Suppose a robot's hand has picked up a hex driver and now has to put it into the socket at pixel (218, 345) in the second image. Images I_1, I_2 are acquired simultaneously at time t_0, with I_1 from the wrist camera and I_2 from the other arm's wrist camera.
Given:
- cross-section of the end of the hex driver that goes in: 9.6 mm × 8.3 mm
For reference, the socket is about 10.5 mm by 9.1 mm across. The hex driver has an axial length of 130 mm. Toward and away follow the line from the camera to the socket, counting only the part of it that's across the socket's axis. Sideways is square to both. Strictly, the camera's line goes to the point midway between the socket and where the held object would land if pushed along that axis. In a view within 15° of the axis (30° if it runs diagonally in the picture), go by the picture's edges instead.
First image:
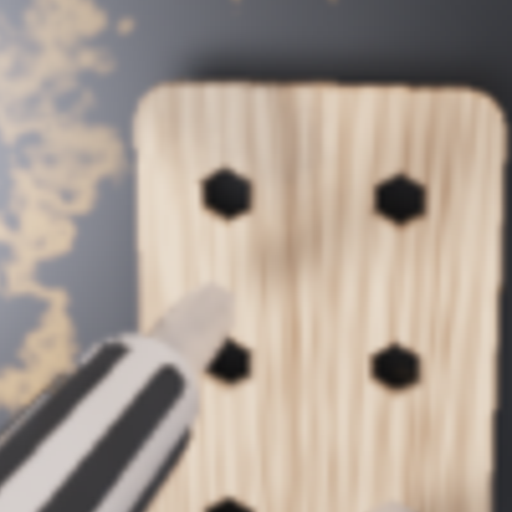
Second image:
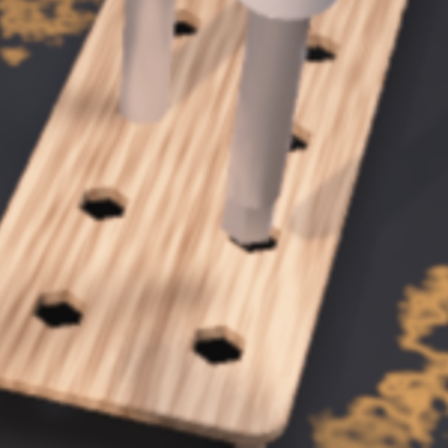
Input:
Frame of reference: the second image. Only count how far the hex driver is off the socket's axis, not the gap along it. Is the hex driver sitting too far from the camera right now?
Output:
Yes

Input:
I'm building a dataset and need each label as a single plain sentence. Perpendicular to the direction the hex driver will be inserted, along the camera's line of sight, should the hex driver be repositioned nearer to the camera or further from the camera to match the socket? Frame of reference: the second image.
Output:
It should be repositioned nearer to the camera.

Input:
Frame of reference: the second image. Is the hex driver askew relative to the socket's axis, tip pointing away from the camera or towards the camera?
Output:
away

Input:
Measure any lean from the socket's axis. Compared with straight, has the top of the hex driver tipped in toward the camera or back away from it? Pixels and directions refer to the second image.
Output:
It has tipped 5.3 degrees in toward the camera.

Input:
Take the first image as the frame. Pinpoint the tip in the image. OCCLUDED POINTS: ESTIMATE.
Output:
(211, 308)

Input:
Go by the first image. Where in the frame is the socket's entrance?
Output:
(225, 196)

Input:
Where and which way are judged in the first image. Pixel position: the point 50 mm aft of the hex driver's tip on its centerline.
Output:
(145, 387)

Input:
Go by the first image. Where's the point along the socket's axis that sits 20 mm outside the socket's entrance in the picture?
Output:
(209, 226)

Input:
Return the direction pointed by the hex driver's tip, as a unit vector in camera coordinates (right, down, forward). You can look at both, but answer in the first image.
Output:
[0.04, -0.24, 0.97]

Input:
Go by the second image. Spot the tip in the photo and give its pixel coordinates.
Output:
(247, 226)

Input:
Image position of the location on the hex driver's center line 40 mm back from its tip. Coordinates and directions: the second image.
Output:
(273, 58)

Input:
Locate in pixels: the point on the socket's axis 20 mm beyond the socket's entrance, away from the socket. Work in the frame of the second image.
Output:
(227, 262)

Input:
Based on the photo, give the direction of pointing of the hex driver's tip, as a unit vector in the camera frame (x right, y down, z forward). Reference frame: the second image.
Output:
[0.01, 0.66, 0.75]

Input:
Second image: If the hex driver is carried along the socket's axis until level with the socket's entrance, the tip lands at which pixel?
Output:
(239, 289)

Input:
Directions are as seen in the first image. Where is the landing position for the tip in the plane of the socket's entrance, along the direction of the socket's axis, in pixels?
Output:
(223, 281)

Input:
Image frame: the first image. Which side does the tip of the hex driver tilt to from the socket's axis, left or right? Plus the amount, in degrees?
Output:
right, 4.1 degrees

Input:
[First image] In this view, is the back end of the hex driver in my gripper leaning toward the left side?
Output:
Yes
